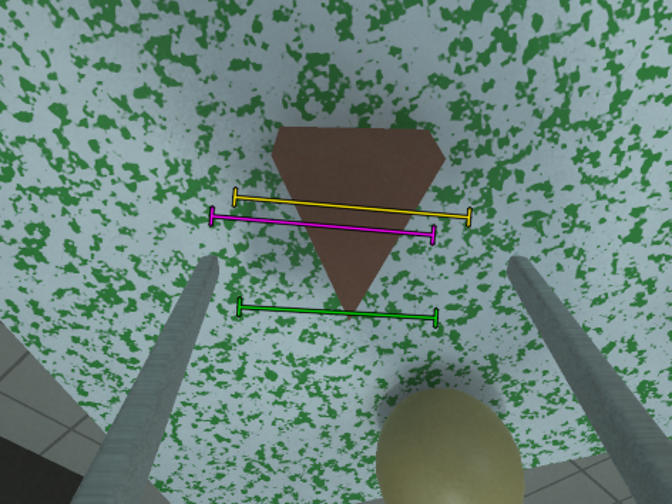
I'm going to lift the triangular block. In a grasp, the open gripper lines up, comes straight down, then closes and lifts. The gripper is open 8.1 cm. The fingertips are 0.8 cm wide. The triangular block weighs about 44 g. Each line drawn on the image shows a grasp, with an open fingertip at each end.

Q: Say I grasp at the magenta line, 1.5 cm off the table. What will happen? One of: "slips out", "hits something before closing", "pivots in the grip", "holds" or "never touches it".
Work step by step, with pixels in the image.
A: Open fingertips: (211, 216) and (433, 235)
Way in: clear.
The fingers overlap it by 1.3 cm from their tips.
Width at the pads: 2.7 cm
Once gripped, the pads press on it about 20° from head-on.
Weight: about 44 g
Center of mass: (353, 199), 1.1 cm horizontally from the middle of where it's gripped
The pads can hold that.
Answer: holds
